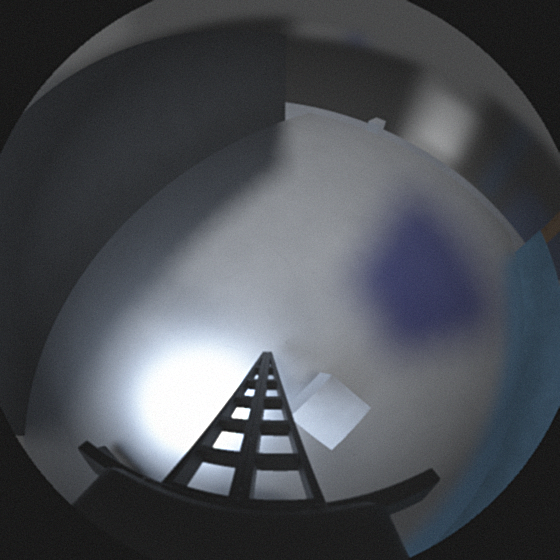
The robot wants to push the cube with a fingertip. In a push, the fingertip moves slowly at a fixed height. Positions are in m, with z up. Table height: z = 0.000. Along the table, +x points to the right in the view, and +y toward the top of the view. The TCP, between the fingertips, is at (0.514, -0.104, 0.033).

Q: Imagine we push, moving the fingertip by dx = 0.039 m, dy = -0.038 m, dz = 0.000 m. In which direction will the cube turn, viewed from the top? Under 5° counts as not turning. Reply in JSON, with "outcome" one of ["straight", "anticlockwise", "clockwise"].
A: {"outcome": "straight"}
